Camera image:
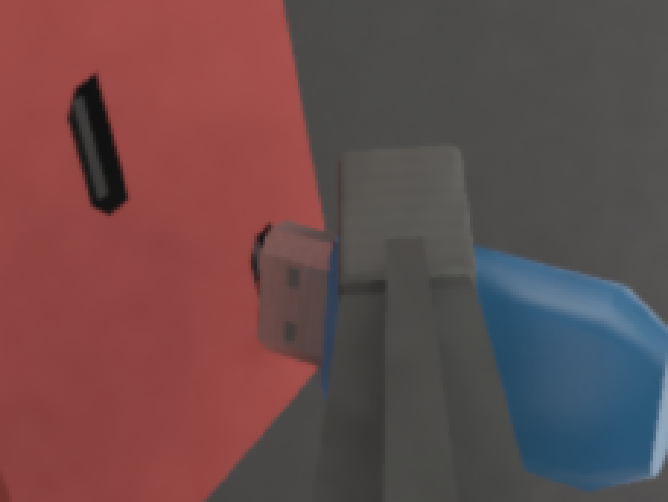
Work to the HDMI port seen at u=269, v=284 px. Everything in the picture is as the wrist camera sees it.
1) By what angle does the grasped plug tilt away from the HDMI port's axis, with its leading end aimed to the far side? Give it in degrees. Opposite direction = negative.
-4
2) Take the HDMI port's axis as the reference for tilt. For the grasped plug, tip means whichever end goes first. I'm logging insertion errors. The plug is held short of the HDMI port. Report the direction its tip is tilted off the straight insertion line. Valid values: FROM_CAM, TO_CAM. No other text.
TO_CAM
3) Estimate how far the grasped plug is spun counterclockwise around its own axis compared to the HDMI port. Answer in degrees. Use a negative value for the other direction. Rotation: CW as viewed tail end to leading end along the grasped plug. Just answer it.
-15
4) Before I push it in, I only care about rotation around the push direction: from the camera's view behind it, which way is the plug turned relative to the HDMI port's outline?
Clockwise
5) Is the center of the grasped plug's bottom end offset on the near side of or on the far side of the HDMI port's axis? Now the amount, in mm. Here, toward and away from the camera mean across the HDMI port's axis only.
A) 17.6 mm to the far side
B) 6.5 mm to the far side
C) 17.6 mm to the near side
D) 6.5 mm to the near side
C
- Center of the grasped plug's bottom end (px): [268, 287]
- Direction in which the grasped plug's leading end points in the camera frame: [-0.89, -0.19, 0.42]
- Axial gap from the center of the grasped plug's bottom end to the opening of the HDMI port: 11.3 mm
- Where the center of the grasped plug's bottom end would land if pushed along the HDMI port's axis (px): [184, 268]
